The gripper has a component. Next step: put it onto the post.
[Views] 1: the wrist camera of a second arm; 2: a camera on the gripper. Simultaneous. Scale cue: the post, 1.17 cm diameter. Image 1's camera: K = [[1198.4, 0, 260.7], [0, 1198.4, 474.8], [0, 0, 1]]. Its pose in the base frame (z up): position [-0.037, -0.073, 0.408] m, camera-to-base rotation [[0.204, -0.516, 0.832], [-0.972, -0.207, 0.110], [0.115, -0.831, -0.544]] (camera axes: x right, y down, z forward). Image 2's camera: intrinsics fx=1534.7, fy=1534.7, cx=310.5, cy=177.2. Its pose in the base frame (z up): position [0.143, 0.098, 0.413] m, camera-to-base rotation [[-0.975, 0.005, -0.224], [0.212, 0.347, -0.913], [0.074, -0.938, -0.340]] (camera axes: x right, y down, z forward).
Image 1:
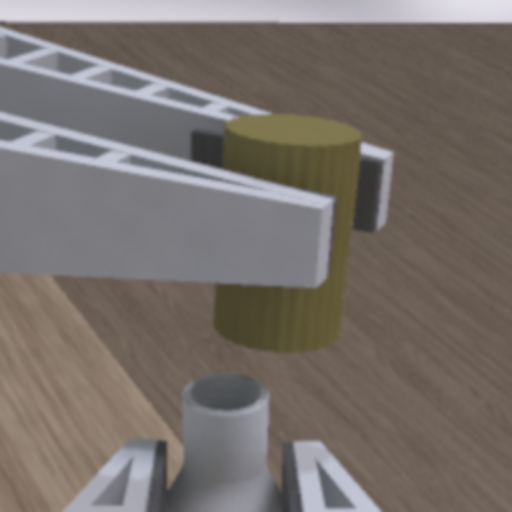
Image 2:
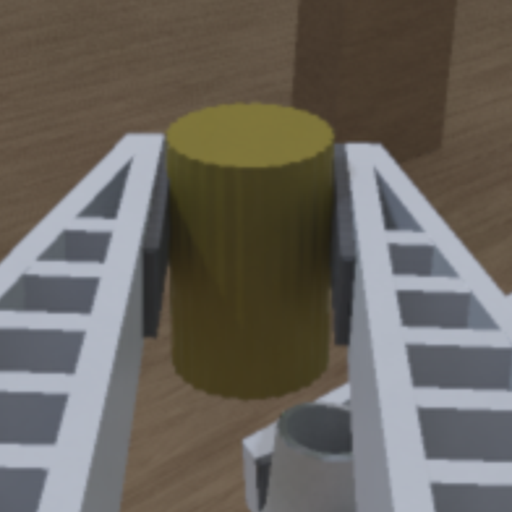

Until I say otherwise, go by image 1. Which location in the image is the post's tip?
(225, 392)

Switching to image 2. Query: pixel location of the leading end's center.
(250, 358)

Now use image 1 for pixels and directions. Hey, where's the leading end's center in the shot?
(276, 328)

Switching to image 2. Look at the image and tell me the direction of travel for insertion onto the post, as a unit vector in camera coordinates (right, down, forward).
[-0.12, 0.91, 0.41]

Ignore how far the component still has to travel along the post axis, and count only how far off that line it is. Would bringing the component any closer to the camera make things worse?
No

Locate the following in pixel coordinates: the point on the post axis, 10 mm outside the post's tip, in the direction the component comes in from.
(339, 352)

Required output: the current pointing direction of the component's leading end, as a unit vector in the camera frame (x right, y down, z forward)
[-0.01, 0.91, 0.41]

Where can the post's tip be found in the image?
(328, 429)

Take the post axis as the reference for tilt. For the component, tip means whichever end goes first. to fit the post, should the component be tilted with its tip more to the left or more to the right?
left

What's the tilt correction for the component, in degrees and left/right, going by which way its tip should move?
6° left

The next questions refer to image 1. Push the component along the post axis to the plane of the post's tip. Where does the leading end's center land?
(275, 368)

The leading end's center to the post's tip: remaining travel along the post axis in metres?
0.0062 m

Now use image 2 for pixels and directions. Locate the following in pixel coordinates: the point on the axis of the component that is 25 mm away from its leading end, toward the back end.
(250, 152)

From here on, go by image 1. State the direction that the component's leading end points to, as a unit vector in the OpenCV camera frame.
[-0.07, 0.88, 0.47]

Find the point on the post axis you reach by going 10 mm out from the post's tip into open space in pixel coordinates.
(226, 326)

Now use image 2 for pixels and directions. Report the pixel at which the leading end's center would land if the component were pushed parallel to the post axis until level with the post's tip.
(245, 404)
